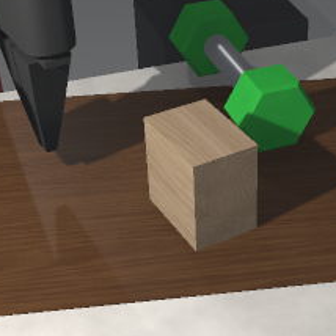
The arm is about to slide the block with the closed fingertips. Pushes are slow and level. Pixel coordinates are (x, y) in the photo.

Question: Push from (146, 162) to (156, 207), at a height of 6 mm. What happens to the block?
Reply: It slides, and turns counterclockwise by about 30° (seen from above).
